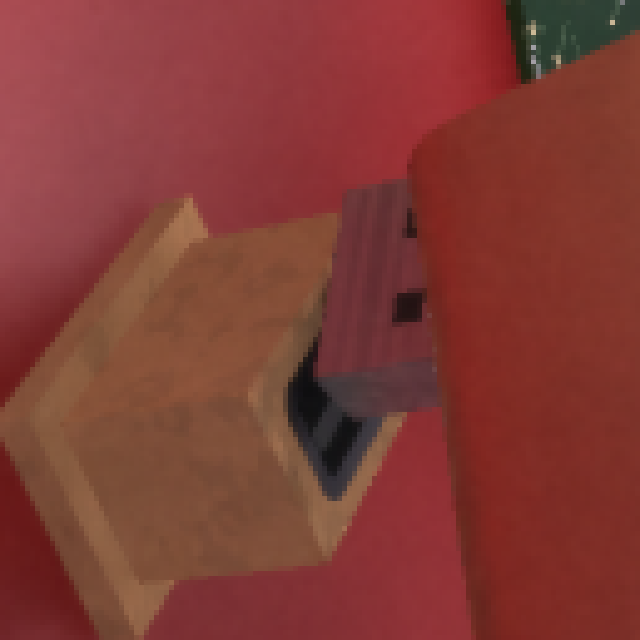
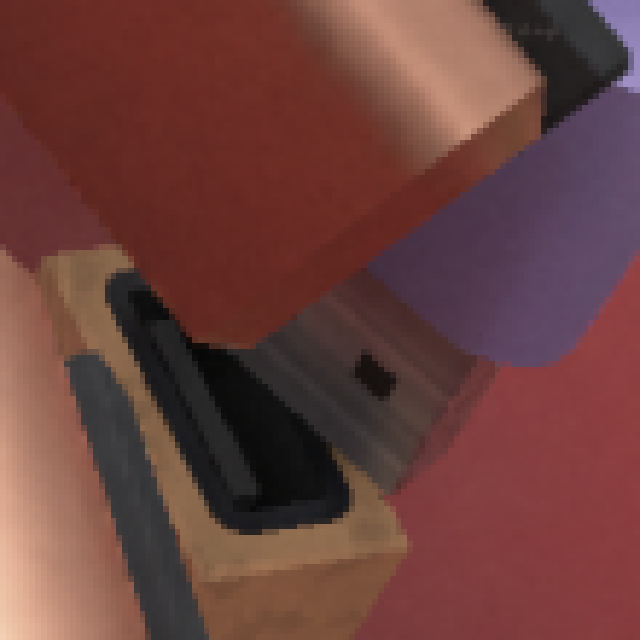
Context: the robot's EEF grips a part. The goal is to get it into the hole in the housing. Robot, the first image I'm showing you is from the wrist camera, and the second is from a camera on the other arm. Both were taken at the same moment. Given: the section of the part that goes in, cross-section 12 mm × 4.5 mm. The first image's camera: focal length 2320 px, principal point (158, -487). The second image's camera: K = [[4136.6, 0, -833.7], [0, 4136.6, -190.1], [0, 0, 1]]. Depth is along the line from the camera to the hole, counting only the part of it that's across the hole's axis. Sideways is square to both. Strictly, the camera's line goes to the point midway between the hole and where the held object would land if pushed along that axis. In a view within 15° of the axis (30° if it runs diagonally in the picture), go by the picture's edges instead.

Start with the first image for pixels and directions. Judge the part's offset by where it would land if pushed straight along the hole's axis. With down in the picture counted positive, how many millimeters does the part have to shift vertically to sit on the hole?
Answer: 4 mm
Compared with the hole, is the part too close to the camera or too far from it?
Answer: Too close
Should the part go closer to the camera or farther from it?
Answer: Farther
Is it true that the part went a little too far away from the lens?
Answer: No
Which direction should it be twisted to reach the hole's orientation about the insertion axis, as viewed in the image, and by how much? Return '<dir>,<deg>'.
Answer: clockwise,25
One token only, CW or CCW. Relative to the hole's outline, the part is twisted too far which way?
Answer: CCW
